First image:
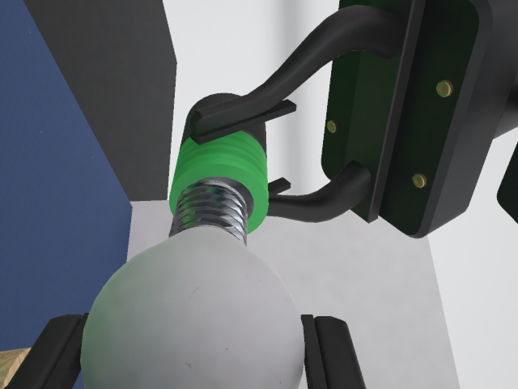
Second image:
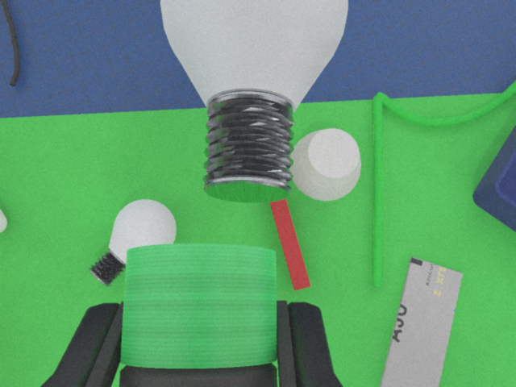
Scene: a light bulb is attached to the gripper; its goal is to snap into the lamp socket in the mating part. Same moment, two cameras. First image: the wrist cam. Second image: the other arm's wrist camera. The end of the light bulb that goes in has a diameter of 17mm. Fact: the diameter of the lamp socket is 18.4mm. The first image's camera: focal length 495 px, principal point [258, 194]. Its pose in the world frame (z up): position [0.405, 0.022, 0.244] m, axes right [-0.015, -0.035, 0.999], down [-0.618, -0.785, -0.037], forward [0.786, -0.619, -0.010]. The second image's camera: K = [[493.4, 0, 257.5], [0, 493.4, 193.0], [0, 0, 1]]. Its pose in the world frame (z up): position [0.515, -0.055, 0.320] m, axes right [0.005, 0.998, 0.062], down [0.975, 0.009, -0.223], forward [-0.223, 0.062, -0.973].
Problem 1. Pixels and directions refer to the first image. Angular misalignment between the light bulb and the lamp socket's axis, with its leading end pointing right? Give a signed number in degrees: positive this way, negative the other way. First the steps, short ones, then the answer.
Leading end at [212, 207]
30 mm back along its center line: [200, 306]
If it were straight, that would be at [201, 310]
The difference has a component of 0.9 px left
At about 5.39 px/mm, that's 0.9 / 5.39 = 0.2 mm
Its tail end leans asin(0.2 / 30) = 0° that way
=> 0
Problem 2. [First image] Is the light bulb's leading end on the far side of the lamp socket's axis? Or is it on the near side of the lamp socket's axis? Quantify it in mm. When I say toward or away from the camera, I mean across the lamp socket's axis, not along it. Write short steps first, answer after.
The first image: leading end at [212, 207], lamp socket at [218, 204]
The second image: leading end at [247, 193], lamp socket at [202, 253]
Let g be the gap along the axis, d the offset away from the first image's camera, and s the offset to the right in the first image
s ≈ -1.6 mm
In the first image it looks 0.9 mm out along the axis: 0.64 g + 0.77 d + 0.01 s = 0.9
In the second image it looks 10.9 mm out along the axis: 0.99 g - 0.02 d + 0.11 s = 10.9
Solving: g = 11.0 mm, d = -8.0 mm
=> 8.0 mm to the near side
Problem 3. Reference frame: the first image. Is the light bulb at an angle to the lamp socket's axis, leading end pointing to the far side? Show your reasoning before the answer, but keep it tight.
Leading end at [212, 207]
30 mm back along its center line: [200, 306]
If it were straight, that would be at [201, 310]
The difference has a component of 3.8 px to the near side
At about 3.44 px/mm, that's 3.8 / 3.44 = 1.1 mm
Its tail end leans asin(1.1 / 30) = 2° that way, so its leading end points to the far side
=> yes
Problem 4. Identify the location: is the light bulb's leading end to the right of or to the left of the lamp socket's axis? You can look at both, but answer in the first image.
left
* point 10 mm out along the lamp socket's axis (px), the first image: [216, 230]
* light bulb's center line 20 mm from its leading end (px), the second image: [251, 93]
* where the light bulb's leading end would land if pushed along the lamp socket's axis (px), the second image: [247, 253]
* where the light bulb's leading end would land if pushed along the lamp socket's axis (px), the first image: [214, 179]
